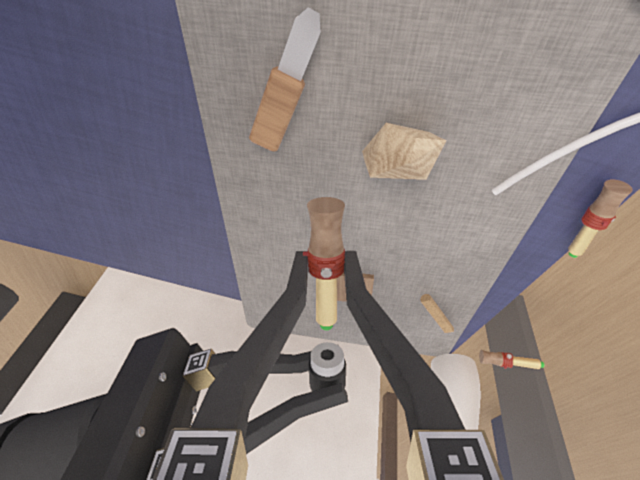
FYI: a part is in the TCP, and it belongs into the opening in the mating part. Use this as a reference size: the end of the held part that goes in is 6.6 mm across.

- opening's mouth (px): (327, 354)
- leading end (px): (326, 326)
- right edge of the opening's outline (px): (334, 354)
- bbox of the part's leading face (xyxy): [320, 321, 333, 330]
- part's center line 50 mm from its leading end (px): (326, 241)
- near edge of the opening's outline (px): (327, 360)
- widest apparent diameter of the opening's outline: 14 px
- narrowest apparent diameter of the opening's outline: 11 px
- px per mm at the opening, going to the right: 1.9
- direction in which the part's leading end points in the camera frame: [0.01, 0.86, 0.52]
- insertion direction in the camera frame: [0.01, 0.86, 0.52]
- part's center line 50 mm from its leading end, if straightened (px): (326, 241)
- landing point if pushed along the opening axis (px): (326, 348)
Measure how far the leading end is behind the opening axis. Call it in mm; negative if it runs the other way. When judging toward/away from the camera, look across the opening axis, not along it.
4.3
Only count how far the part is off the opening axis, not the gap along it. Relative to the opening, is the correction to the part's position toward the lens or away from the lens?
Toward the lens
